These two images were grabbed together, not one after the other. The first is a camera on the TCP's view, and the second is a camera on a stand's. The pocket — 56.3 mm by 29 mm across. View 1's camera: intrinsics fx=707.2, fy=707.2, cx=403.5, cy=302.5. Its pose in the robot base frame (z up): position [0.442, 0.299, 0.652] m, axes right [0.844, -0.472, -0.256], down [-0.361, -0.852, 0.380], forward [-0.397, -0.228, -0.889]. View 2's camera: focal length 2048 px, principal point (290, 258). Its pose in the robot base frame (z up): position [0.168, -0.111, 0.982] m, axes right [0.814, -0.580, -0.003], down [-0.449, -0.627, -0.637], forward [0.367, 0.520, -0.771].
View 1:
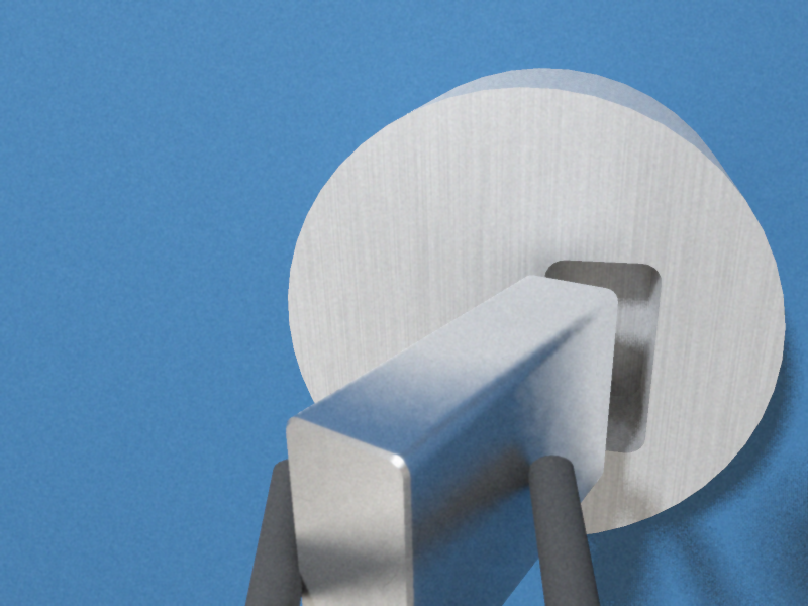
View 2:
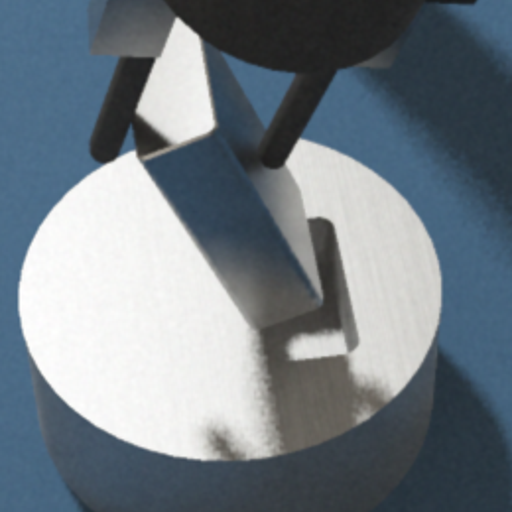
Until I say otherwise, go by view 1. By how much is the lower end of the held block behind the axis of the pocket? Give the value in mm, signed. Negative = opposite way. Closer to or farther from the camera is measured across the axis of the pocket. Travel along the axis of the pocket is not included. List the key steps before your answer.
View 1: tip at (564, 377), pocket at (596, 360)
View 2: tip at (276, 258), pocket at (301, 287)
Let g be the gap along the axis, d the offset away from view 1's camera, and s the offset to the right in view 1
s ≈ -7.8 mm
In view 1 it looks 4.7 mm out along the axis: 0.45 g + 0.89 d + 0.04 s = 4.7
In view 2 it looks 9.1 mm out along the axis: 0.63 g - 0.77 d + 0.11 s = 9.1
Solving: g = 14.0 mm, d = -1.5 mm
So: -1.5
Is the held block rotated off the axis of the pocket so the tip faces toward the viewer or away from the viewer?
Away
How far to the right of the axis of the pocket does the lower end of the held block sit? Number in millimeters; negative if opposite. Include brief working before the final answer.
Tip at (564, 377), pocket at (596, 360)
Gap along the axis ≈ 14.0 mm
Pushed straight in, it lands at (567, 353)
Its miss has a component of 29.7 px to the left
Scale that way ≈ 3.82 px/mm
Offset = 29.7 / 3.82 = 7.8 mm
So: -7.8
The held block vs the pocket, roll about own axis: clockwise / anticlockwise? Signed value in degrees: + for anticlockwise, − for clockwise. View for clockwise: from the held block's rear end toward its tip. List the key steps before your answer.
Across its tip, its midline runs from (523, 367) to (608, 389)
Matched to the pocket, that would run from (523, 367) to (608, 389)
So it's rolled about 0°
So: 0
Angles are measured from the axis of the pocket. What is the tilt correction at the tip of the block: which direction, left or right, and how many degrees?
Left, 21°
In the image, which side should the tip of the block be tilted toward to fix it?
Left
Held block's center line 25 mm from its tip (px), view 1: (519, 419)
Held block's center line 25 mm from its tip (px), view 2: (246, 209)
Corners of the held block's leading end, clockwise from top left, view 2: (232, 212), (298, 187), (322, 306), (253, 331)
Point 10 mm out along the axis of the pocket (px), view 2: (301, 267)
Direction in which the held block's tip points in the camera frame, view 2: [0.36, 0.58, 0.73]
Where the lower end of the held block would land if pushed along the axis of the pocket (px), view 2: (276, 286)
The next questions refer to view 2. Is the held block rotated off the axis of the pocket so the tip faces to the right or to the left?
Right
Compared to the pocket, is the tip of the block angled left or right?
Right.
